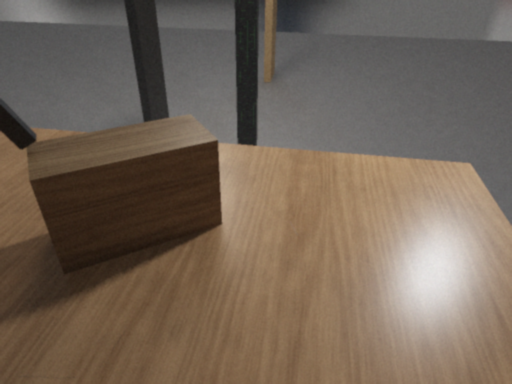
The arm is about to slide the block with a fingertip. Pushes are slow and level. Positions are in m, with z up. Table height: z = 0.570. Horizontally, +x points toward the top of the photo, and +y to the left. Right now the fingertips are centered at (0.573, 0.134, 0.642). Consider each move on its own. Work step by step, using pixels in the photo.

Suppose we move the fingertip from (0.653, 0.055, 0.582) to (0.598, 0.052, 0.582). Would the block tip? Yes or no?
Center of mass: (132, 187)
Path: (187, 166) to (180, 201)
The push is 0.012 m up, and the edge of the base is 0.030 m past the center of mass.
Tipping takes table friction over about 2.5, and most tables have less.
Answer: No

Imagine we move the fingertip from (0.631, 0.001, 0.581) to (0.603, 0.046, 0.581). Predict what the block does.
Center of mass: (132, 187)
Path: (247, 181) to (189, 199)
The line of the push goes through the center of mass.
That leaves almost no lever to turn it.
Answer: It slides along with almost no turn.
